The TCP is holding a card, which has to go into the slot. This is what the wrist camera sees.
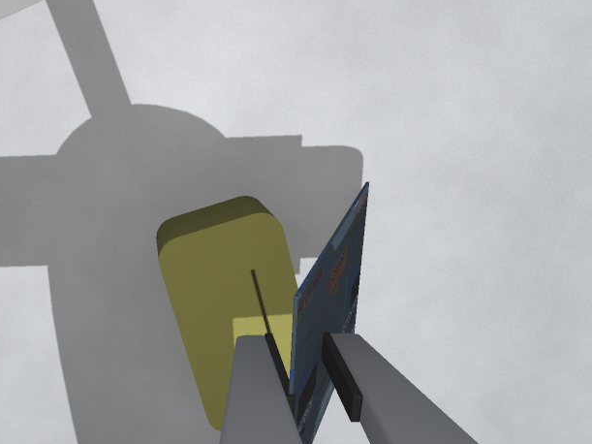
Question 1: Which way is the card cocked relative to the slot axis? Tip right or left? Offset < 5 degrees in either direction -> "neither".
Right

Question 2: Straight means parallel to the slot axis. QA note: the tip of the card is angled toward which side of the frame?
Right

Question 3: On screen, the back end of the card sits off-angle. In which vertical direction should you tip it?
Up

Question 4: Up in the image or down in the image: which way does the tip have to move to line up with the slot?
Down

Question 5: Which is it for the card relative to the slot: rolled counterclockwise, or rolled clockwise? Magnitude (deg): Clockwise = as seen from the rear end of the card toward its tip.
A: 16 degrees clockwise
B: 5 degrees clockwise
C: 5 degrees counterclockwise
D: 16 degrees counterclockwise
A

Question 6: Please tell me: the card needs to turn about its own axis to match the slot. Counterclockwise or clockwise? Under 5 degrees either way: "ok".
Counterclockwise

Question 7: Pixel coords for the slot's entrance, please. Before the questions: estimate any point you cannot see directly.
[270, 337]

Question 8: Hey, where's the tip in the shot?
[359, 265]

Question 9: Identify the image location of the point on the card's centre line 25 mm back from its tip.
[344, 297]

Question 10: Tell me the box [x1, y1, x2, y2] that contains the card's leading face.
[351, 186, 369, 336]

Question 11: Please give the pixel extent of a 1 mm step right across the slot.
2.7

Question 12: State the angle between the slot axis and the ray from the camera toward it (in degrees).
24

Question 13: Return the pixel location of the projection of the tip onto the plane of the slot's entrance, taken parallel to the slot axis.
[336, 246]
